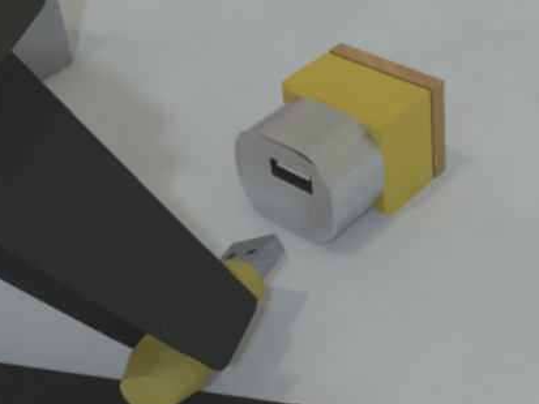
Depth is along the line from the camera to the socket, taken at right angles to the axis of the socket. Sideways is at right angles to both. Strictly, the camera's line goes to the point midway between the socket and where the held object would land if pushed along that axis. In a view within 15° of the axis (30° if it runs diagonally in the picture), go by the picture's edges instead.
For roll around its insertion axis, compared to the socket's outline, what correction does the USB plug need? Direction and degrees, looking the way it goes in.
Clockwise 27°
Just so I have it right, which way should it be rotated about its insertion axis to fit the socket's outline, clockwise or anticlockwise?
Clockwise
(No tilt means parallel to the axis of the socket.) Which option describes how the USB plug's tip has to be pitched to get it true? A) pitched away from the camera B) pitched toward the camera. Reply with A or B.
B
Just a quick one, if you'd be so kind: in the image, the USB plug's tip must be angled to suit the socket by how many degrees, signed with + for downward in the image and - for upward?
+11°
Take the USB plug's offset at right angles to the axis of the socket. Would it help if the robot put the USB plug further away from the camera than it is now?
Yes
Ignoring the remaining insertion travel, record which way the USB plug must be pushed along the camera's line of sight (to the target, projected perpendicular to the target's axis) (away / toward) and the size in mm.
Away, 1 mm
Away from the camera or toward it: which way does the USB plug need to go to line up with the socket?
away
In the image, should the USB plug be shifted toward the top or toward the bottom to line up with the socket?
Toward the top
